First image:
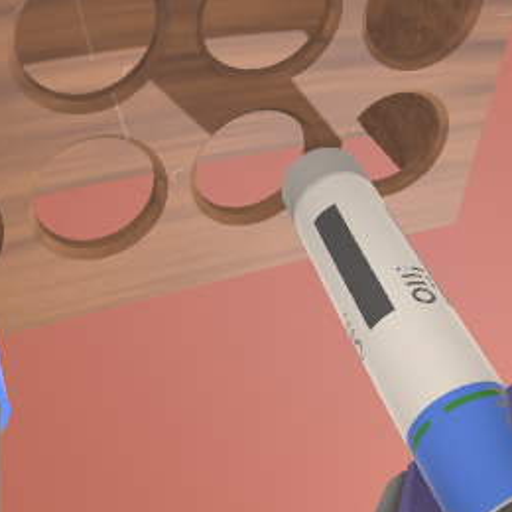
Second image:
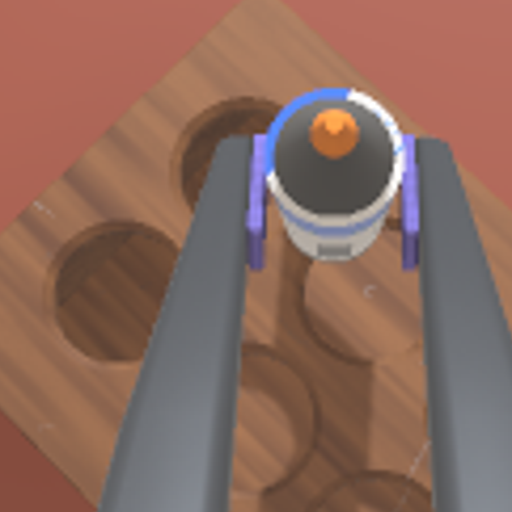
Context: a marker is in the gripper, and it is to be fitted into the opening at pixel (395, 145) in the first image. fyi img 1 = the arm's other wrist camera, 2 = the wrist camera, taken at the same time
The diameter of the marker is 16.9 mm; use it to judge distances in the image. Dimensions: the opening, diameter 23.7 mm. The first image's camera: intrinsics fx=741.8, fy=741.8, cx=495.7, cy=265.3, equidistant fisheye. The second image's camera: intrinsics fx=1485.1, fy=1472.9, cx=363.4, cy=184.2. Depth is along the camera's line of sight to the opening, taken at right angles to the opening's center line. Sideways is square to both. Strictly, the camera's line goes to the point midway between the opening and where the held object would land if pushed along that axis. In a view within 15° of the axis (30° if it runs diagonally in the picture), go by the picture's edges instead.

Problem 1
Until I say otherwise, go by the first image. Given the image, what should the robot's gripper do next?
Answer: Tilt the marker's rear end 5° right and 6° away from the camera, pivoting on its leading end. Move the marker 16.5 mm right and 7.5 mm away from the camera. Then slide it straight in.
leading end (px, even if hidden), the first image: [320, 180]
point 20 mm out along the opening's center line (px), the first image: [445, 200]
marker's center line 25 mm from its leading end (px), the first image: [363, 258]
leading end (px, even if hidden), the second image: [333, 215]
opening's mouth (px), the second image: [244, 169]
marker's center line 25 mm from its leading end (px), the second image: [333, 201]
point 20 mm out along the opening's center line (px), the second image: [228, 141]
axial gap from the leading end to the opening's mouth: 1.2 mm
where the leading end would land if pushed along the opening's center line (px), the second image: [334, 216]
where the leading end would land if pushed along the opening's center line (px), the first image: [317, 177]

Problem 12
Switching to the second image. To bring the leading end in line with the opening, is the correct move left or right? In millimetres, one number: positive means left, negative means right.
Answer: 15.9

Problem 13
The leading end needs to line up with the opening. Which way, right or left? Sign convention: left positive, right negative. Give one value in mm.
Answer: 15.9
